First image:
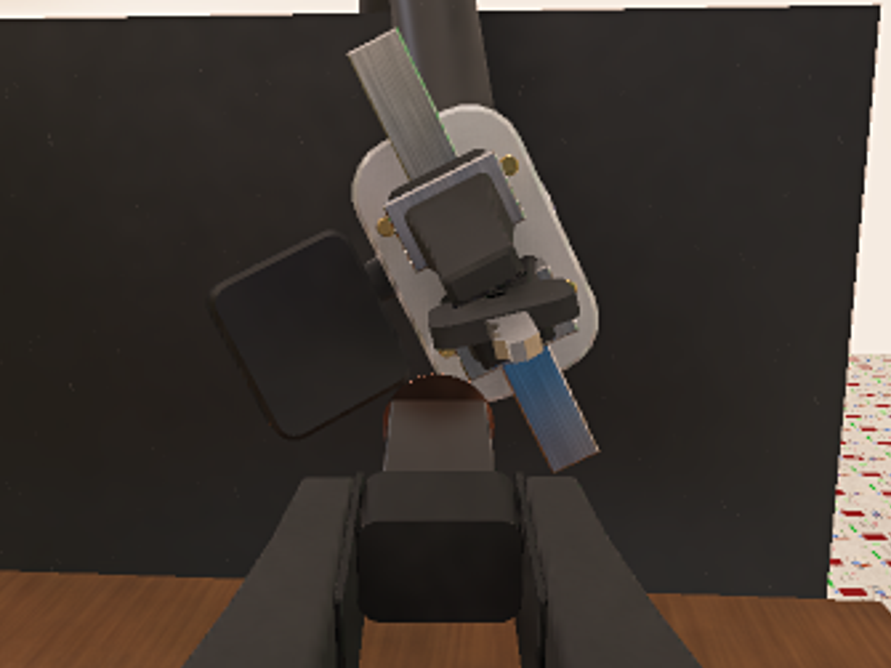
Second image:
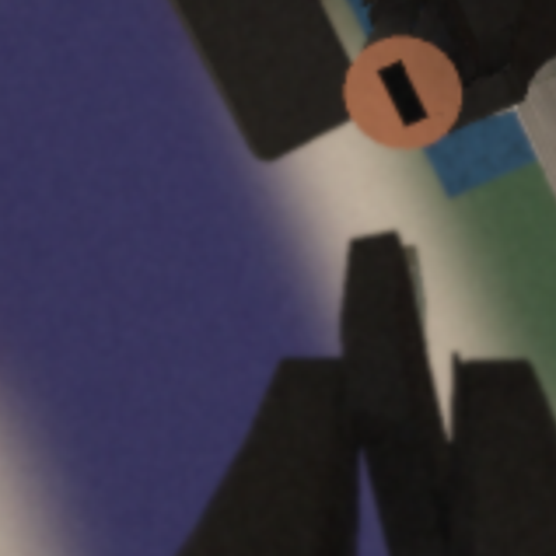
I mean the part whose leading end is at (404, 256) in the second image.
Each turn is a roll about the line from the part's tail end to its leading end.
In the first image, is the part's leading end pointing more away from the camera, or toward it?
Toward
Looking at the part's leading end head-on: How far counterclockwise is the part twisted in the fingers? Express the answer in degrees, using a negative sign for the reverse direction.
-13
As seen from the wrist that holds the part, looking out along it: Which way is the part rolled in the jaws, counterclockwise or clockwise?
Counterclockwise
